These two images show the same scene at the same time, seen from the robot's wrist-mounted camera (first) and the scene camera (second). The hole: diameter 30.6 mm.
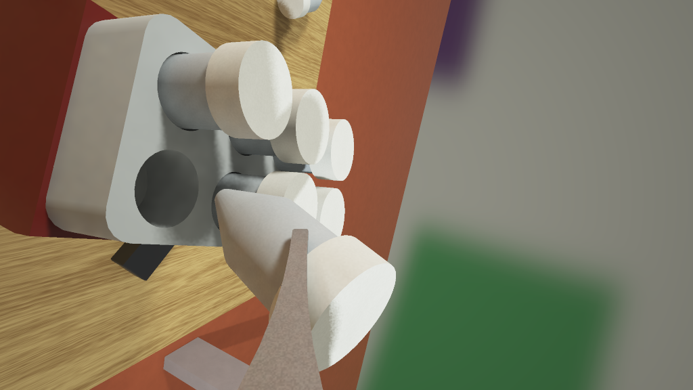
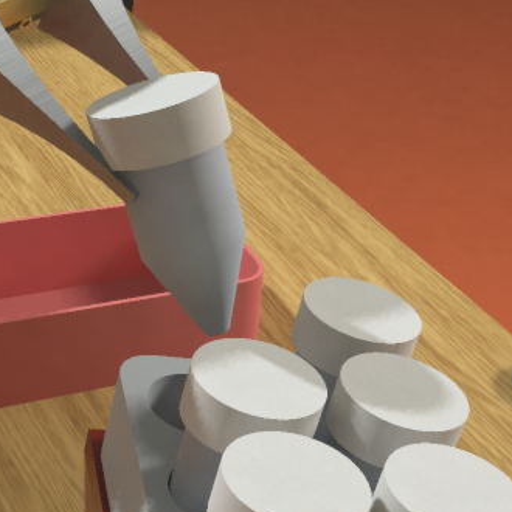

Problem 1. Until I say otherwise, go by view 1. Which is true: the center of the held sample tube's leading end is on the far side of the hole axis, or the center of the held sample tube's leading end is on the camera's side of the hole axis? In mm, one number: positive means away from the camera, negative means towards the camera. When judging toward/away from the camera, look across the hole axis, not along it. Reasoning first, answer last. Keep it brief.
View 1: tip at (223, 197), hole at (169, 188)
View 2: tip at (217, 330), hole at (198, 404)
Let g be the gap along the axis, d the offset away from view 1's camera, and s the offset downward in view 1
s ≈ 0.9 mm
In view 1 it looks 18.0 mm out along the axis: 0.69 g + 0.73 d = 18.0
In view 2 it looks 21.1 mm out along the axis: 0.83 g - 0.51 d - 0.22 s = 21.1
Solving: g = 25.8 mm, d = 0.3 mm
Answer: 0.3

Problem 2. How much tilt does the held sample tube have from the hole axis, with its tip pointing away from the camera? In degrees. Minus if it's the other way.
14
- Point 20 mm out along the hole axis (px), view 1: (210, 193)
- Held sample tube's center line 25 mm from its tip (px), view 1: (262, 233)
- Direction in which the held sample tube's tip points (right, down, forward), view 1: [-0.69, -0.47, 0.54]
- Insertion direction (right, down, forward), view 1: [-0.93, -0.09, 0.35]
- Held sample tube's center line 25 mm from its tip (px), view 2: (194, 247)
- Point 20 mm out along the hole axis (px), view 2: (214, 346)
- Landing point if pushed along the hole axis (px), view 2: (196, 405)
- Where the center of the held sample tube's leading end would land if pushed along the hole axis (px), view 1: (170, 191)

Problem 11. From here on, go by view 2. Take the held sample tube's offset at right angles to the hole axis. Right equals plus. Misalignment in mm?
-0.6 mm
